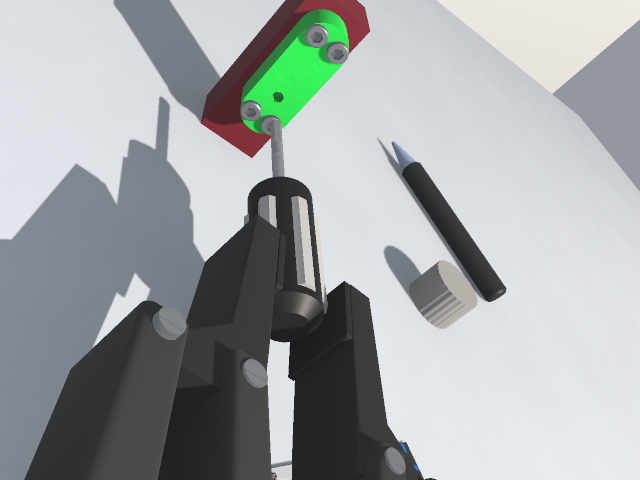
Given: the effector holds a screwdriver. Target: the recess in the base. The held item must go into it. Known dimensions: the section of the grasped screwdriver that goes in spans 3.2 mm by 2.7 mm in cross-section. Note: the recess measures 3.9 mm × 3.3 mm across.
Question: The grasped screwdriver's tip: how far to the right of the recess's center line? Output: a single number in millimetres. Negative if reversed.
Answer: -0.2
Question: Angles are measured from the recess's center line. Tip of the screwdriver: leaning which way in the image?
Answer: Left
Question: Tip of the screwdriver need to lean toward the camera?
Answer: No
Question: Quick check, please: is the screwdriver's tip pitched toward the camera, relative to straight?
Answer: Yes
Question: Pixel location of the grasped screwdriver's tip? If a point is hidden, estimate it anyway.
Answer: (275, 123)
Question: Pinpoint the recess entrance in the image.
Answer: (277, 97)
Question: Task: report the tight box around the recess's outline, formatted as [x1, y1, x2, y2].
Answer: [271, 91, 283, 102]
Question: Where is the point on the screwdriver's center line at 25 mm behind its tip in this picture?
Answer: (278, 180)
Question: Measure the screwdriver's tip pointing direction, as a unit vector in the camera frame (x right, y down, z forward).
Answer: [-0.08, -0.71, 0.70]
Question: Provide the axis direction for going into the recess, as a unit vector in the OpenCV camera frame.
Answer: [-0.03, -0.64, 0.77]
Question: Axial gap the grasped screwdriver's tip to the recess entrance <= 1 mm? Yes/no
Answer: no
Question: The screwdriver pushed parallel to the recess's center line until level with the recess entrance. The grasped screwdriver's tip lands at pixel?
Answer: (276, 96)
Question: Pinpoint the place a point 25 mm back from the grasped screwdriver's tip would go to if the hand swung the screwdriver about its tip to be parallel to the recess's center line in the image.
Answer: (273, 172)
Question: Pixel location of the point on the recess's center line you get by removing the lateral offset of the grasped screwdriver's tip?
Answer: (276, 123)
